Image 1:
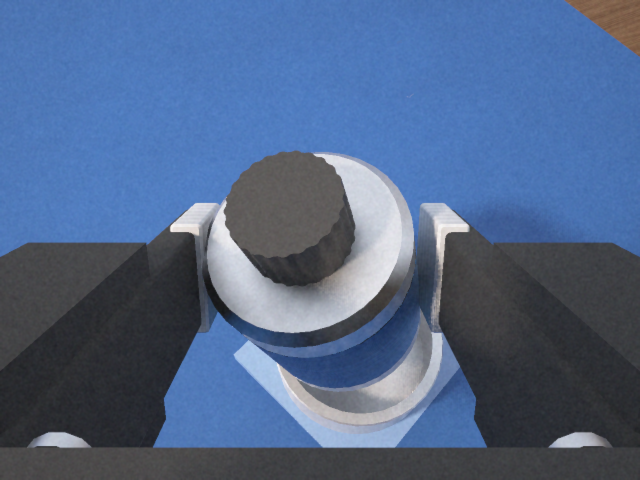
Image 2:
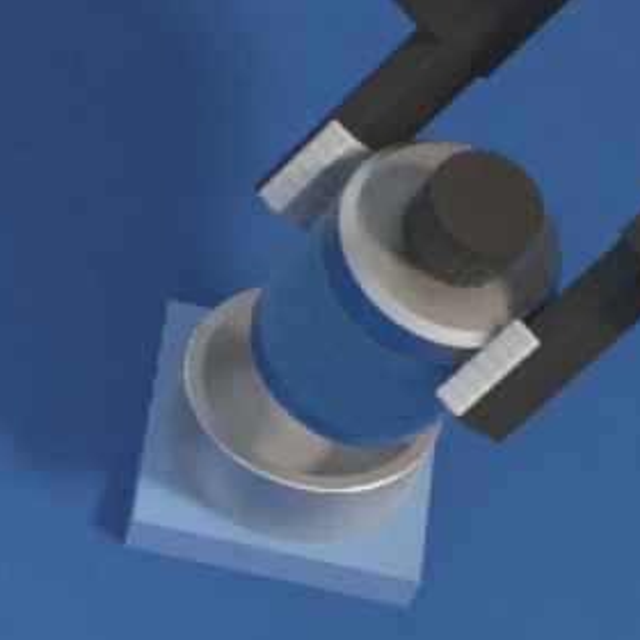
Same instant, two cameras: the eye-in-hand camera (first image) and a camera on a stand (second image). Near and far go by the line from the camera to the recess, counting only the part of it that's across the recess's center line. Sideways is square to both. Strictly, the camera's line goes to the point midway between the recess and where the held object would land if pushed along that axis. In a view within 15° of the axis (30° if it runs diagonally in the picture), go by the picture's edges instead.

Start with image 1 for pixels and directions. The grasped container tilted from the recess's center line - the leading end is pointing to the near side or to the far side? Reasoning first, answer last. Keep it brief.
Leading end at (342, 313)
50 mm back along its center line: (293, 222)
If it were straight, that would be at (354, 215)
The difference has a component of 13.1 px to the near side
At about 4.9 px/mm, that's 13.1 / 4.9 = 2.7 mm
Its back end leans asin(2.7 / 50) = 3° that way, so its leading end points to the far side
Answer: Far side
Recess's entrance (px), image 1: (358, 335)
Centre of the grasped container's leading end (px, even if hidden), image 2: (350, 353)
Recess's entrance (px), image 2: (314, 383)
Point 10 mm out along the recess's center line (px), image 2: (328, 352)
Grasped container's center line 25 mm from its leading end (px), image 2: (407, 290)
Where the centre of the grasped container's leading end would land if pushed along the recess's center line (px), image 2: (327, 405)
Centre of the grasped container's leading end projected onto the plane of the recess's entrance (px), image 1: (340, 332)
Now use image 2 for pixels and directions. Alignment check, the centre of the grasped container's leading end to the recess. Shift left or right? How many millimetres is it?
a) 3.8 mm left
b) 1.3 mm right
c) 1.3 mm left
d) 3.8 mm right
a
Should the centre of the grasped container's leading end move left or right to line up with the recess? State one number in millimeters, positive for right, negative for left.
-3.8
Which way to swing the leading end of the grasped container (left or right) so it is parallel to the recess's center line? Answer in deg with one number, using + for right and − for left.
+11
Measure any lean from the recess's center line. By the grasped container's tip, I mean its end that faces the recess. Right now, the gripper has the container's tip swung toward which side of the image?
Left
